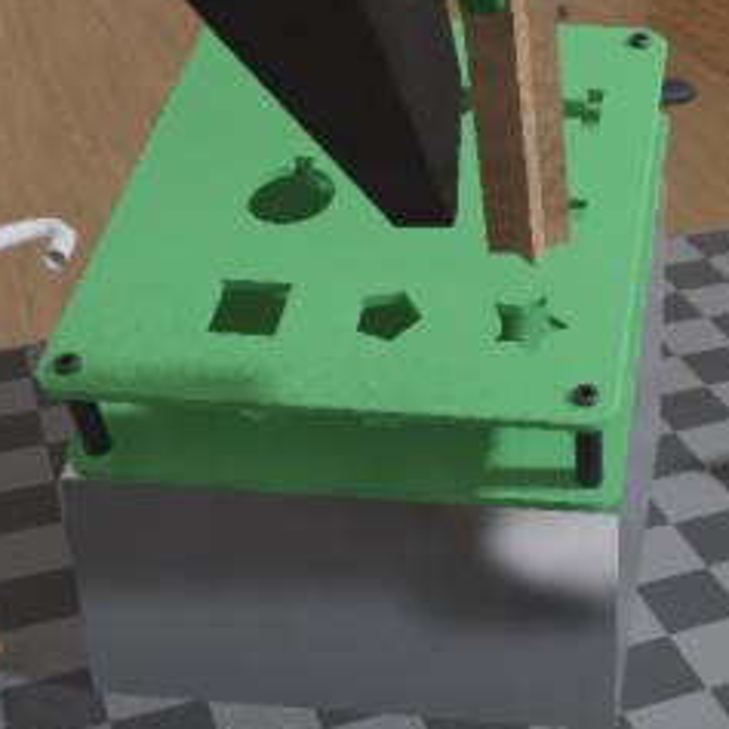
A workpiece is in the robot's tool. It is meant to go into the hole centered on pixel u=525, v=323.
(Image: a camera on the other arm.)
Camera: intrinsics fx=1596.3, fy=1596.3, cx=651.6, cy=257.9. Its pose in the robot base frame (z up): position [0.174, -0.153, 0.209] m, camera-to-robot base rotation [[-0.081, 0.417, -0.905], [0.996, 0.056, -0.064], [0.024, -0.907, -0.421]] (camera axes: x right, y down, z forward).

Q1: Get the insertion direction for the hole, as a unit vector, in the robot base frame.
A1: [-0.32, 0.00, -0.95]

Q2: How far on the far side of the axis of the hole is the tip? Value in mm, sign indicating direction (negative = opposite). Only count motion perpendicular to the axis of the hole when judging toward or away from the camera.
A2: -17.9

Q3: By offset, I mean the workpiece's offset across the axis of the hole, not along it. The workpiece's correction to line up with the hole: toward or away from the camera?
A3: Away

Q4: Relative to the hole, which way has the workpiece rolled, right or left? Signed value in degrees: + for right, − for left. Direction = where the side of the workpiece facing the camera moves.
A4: -0.9

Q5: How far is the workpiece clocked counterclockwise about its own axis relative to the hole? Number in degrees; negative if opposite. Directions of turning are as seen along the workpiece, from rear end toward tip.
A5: -0.9

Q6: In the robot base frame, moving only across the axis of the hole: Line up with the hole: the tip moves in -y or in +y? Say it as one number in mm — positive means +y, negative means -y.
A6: -4.9
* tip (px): (528, 241)
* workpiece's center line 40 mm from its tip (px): (509, 26)
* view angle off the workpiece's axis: 47.2 degrees
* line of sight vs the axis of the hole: 44.2 degrees
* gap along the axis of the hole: 36.3 mm
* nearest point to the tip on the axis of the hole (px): (512, 166)
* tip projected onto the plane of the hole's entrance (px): (540, 398)
